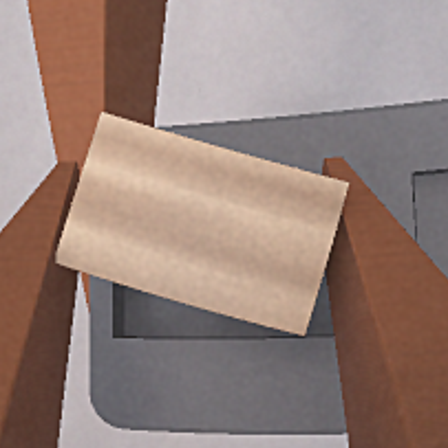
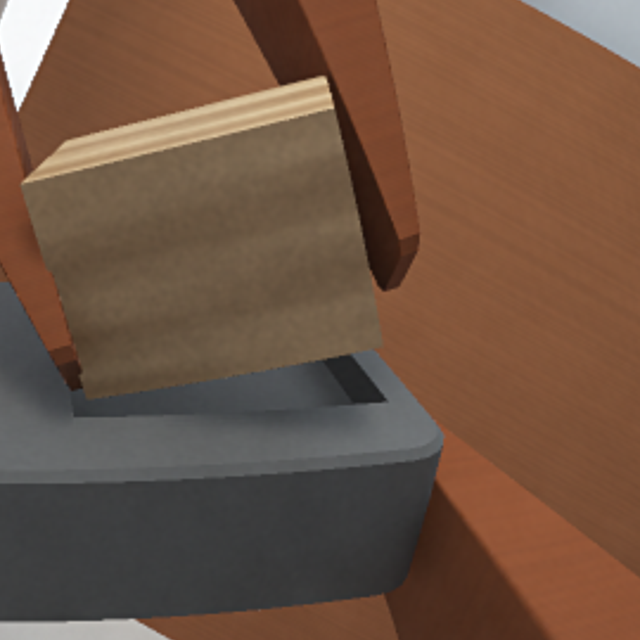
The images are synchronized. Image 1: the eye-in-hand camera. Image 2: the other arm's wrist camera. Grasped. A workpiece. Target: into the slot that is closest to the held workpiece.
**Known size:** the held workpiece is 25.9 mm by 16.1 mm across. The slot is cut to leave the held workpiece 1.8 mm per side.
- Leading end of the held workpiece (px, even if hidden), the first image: (201, 222)
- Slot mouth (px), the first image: (219, 263)
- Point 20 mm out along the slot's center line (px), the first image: (165, 259)
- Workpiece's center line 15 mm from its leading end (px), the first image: (201, 224)
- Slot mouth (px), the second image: (214, 362)
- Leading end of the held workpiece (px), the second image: (238, 336)
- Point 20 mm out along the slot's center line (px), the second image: (231, 165)
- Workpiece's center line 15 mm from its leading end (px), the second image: (199, 182)
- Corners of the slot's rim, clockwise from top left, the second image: (58, 323), (320, 316), (388, 401), (73, 417)
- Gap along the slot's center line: 5.2 mm
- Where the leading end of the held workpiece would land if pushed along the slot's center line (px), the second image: (232, 386)
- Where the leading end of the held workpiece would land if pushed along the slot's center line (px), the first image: (214, 225)
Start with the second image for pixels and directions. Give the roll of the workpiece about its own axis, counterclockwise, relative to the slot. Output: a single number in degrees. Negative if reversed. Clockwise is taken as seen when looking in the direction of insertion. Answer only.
-18
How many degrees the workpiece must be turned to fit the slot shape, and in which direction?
18° counterclockwise
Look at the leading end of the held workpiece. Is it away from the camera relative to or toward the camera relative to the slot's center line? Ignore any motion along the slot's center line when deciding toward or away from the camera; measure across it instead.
Toward
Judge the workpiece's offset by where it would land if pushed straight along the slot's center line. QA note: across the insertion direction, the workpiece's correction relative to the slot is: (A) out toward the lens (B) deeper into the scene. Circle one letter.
B
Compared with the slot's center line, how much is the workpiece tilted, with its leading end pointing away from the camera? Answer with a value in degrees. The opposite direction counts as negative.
0
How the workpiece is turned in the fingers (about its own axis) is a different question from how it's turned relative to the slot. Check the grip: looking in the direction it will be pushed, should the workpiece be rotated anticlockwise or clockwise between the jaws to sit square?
It should be rotated anticlockwise between the jaws.
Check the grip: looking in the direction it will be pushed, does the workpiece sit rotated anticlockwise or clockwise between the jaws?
It sits rotated clockwise between the jaws.
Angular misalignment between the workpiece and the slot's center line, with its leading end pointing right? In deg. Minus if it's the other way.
18
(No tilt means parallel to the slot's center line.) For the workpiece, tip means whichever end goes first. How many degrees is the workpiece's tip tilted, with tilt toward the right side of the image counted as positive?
18°
